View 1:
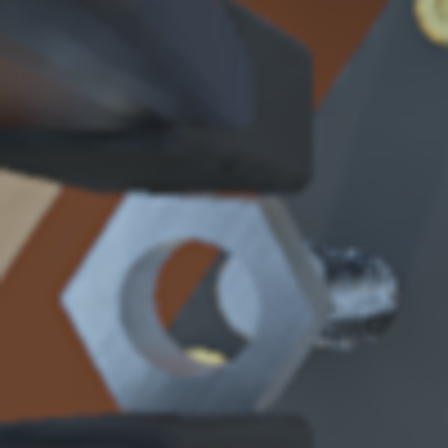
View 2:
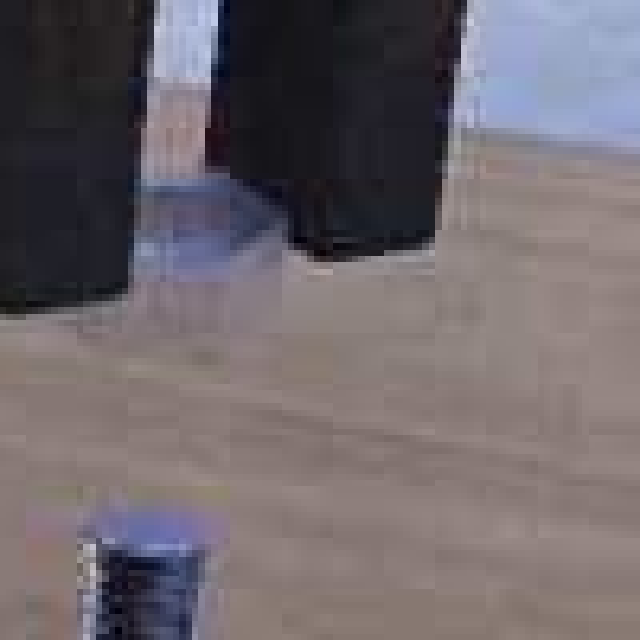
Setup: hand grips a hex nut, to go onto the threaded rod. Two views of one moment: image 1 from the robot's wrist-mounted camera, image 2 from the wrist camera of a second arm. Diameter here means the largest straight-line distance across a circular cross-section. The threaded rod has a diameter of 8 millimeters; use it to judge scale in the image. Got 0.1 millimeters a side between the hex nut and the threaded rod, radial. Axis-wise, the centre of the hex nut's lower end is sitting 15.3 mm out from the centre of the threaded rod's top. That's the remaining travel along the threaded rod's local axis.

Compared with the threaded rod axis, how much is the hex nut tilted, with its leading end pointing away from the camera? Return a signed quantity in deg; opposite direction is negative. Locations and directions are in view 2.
6
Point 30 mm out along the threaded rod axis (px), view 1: x=112, y=269
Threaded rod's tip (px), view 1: x=270, y=289
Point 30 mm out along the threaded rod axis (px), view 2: x=188, y=80
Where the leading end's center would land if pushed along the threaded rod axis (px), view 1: x=288, y=305
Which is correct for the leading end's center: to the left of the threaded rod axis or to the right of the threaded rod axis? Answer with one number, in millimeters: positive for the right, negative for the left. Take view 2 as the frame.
-0.2
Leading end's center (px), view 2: x=163, y=313
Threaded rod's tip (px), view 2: x=145, y=524
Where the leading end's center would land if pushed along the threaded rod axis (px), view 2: x=141, y=534
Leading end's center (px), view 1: x=219, y=298
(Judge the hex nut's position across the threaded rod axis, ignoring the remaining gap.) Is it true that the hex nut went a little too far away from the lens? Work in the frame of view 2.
No
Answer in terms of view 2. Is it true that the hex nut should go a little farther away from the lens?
Yes
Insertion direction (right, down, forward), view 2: [-0.02, 0.89, 0.45]
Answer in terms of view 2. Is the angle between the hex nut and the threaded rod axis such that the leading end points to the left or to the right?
Right
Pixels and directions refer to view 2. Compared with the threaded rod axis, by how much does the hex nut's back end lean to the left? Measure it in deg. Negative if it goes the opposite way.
4
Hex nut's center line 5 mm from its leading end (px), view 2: x=164, y=241
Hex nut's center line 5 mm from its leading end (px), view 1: x=197, y=304
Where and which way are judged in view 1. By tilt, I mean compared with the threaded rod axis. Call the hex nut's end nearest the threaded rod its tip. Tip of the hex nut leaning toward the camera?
No
